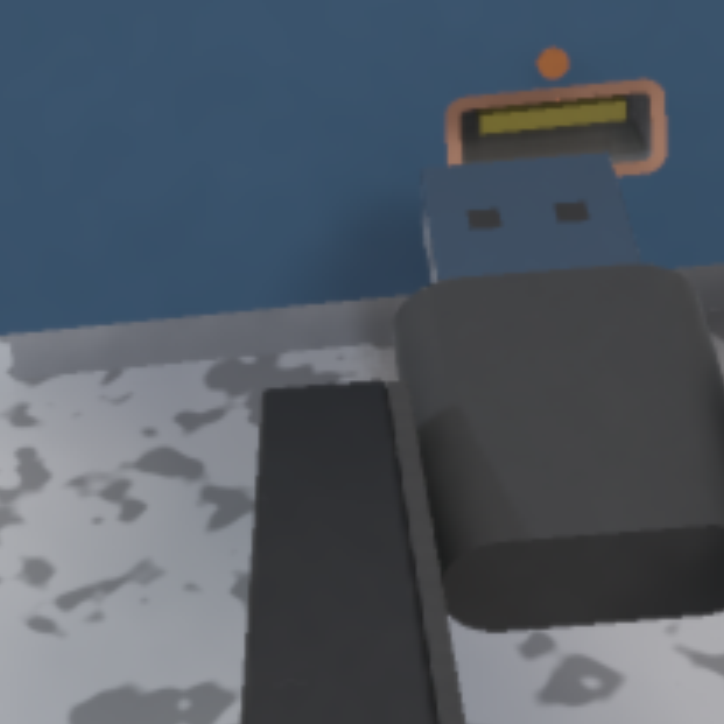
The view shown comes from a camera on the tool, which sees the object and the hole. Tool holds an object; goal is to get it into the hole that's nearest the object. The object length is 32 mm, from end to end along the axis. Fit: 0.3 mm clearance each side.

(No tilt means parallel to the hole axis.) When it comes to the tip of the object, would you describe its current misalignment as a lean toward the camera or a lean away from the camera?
Toward

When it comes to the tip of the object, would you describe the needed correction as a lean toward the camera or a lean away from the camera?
Away

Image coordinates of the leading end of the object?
[514, 185]

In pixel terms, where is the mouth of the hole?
[556, 135]

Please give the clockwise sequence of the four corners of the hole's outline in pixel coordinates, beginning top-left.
[458, 110], [650, 91], [652, 160], [463, 178]

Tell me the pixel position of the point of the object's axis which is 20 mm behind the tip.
[566, 412]

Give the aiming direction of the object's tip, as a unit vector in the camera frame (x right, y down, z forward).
[-0.05, -0.54, 0.84]

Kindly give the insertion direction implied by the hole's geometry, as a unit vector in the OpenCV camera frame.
[-0.03, -0.38, 0.92]

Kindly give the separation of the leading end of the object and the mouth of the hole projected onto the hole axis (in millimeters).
6.1

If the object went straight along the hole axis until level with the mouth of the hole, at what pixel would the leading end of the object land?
[501, 141]
